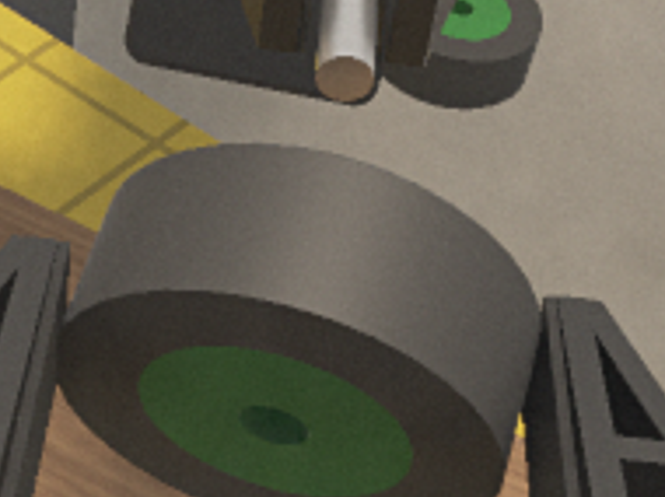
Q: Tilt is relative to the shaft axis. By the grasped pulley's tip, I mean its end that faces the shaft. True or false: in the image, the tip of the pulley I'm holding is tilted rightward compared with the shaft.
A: True
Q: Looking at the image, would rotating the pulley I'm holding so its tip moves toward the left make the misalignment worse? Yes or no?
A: No
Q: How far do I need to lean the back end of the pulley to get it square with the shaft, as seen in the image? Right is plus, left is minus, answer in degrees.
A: 12°
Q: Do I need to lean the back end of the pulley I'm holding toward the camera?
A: Yes.
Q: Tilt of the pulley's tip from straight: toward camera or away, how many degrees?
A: Toward, 12°
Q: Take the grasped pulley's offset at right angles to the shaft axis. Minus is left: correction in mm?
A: 1.4 mm
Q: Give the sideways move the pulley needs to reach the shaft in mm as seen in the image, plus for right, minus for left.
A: +1.4 mm
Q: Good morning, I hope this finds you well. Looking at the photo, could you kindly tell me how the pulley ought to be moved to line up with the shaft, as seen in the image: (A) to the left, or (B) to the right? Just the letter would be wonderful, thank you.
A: B
